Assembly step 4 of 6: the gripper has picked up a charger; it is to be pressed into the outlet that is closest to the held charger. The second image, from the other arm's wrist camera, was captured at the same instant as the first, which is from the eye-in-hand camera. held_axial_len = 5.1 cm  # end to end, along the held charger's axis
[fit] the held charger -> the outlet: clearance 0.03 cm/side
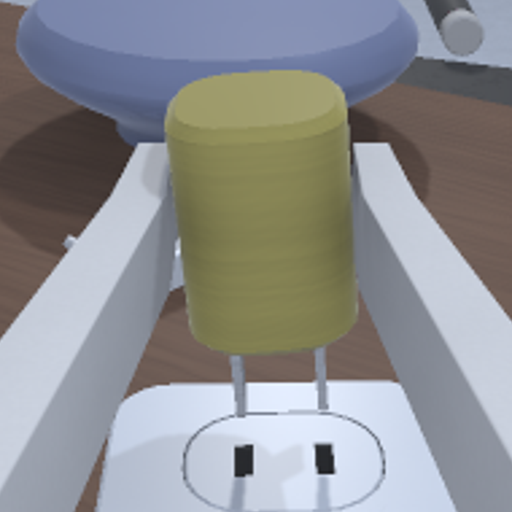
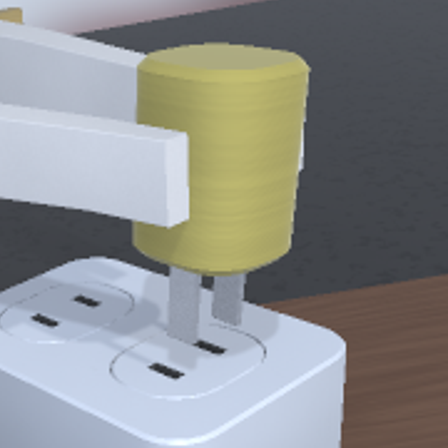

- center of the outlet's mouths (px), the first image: [284, 459]
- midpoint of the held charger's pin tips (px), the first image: [282, 404]
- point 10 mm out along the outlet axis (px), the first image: [284, 407]
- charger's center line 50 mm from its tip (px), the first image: [255, 102]
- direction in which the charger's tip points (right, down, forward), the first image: [0.05, 0.90, 0.44]
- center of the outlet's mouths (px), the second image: [187, 358]
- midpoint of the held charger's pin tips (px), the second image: [204, 330]
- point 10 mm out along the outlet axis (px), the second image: [186, 313]
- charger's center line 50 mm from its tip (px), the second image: [222, 60]
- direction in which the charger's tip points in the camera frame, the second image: [0.02, 0.88, 0.48]
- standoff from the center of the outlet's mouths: 7.6 mm
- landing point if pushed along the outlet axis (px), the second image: [204, 364]
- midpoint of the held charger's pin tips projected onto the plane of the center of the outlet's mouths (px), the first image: [282, 442]

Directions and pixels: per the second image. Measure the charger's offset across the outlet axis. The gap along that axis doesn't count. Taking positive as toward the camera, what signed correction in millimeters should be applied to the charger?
-2.7 mm

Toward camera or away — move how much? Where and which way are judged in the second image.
2.7 mm away from the camera.

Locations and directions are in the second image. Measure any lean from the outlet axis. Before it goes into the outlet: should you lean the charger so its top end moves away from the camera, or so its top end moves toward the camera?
toward

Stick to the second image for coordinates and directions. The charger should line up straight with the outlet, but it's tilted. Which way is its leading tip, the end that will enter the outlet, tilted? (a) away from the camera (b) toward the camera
b

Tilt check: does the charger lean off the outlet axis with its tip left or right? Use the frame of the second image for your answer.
left

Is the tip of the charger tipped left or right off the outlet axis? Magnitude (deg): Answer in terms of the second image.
left, 4°
